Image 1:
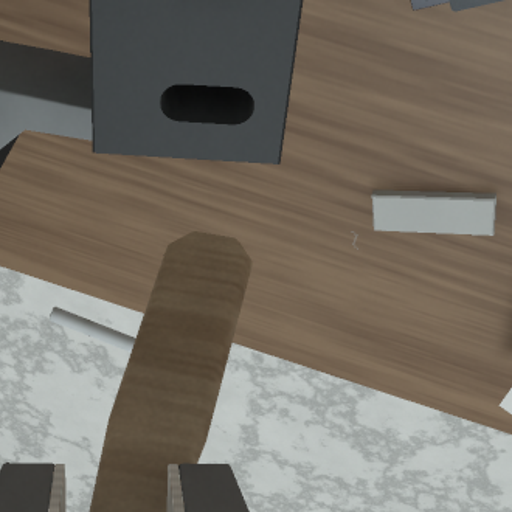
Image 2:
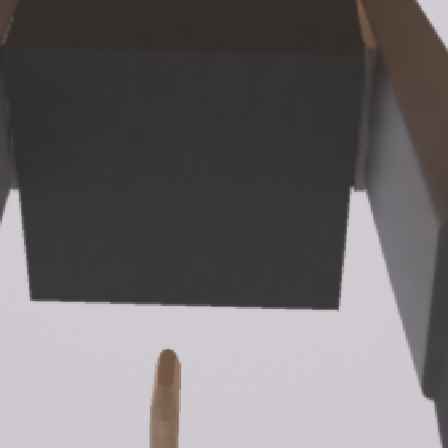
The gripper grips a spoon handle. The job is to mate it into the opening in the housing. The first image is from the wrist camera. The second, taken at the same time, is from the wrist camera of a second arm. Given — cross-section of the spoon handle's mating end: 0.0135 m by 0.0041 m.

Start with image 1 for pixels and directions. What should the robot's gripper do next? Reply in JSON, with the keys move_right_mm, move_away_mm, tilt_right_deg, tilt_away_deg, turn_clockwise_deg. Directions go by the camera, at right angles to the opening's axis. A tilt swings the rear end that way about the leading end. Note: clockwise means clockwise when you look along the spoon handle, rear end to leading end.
{"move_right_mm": -2.5, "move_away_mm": 1.5, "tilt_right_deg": 9, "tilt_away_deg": -1, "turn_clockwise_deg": 0}
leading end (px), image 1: (214, 240)
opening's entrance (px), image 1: (207, 104)
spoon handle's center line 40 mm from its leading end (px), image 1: (155, 435)
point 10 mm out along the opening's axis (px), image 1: (204, 137)
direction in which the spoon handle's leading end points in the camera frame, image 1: [0.24, -0.77, 0.59]
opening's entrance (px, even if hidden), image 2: (150, 183)
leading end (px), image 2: (166, 367)
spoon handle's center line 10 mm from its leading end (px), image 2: (165, 418)
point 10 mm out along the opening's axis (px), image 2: (151, 239)
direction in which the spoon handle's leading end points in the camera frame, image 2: [0.04, -0.92, -0.39]
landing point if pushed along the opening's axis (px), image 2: (163, 170)
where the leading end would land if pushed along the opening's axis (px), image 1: (221, 97)
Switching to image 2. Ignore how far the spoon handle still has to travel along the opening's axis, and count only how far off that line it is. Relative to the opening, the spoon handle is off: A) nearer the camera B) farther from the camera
B
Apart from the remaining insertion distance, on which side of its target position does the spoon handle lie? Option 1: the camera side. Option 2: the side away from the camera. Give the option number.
2
